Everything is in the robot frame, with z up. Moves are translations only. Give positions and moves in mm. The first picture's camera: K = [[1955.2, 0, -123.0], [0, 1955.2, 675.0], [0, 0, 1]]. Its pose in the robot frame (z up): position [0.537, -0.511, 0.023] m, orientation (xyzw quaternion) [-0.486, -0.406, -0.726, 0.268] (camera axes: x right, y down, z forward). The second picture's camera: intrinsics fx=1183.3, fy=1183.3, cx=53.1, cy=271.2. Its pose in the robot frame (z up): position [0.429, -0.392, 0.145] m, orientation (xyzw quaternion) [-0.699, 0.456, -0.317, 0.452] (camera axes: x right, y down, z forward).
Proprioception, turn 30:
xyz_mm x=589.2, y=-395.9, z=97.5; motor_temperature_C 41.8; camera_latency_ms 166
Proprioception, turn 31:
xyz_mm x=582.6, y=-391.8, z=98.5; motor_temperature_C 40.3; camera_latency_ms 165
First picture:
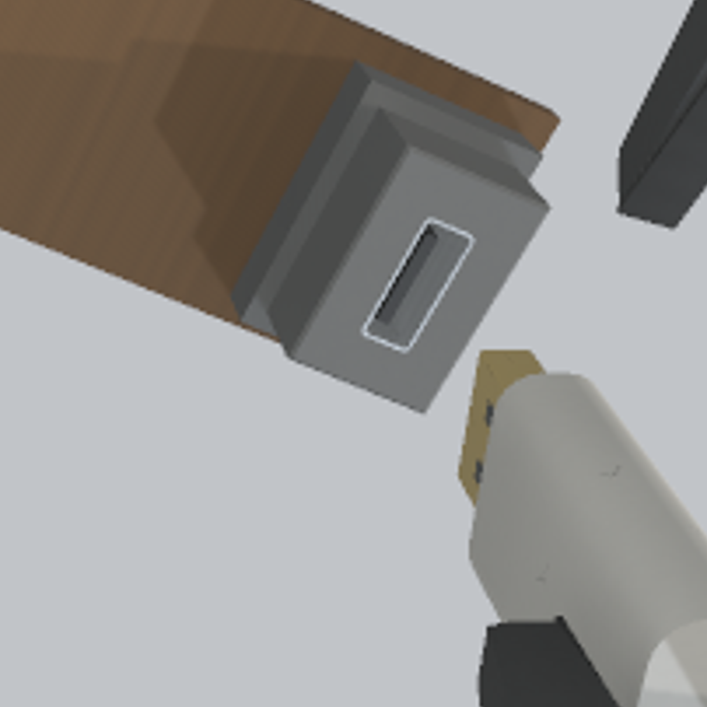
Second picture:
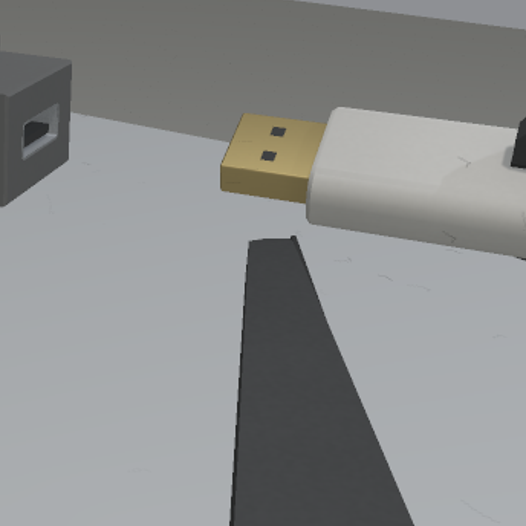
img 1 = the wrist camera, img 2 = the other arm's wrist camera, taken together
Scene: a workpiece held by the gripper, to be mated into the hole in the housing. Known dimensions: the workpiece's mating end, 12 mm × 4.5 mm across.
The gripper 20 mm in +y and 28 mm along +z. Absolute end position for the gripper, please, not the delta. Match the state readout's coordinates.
x=582.6, y=-371.8, z=126.5

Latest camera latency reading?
165 ms
